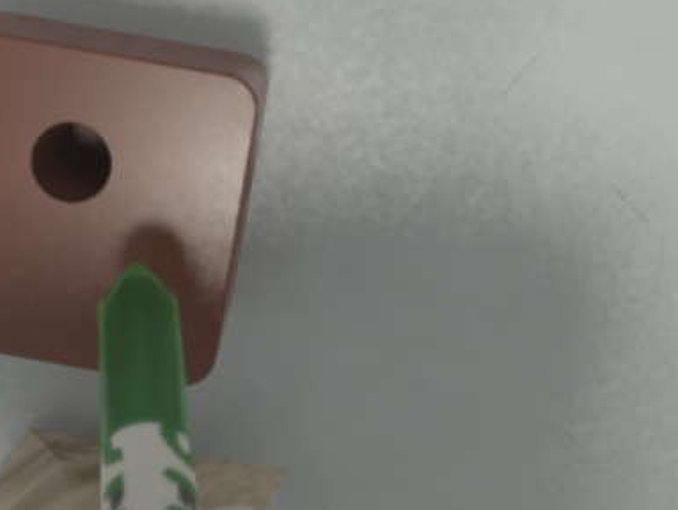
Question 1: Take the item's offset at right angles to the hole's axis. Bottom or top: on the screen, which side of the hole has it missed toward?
bottom

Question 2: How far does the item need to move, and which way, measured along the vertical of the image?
13 mm toward the top

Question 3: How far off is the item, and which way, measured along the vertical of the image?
13 mm toward the bottom

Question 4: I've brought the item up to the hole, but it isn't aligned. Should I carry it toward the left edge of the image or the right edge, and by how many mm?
The left edge, 10 mm

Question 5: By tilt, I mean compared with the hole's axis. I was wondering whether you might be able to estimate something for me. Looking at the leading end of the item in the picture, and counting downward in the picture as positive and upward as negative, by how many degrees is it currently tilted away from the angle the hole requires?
-20.7°

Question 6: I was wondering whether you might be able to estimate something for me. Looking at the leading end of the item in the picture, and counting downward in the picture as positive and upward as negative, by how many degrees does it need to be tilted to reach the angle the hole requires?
+20.7°

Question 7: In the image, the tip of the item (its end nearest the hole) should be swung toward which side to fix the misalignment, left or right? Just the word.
right

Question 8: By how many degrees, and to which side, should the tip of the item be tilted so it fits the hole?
8.3° to the right
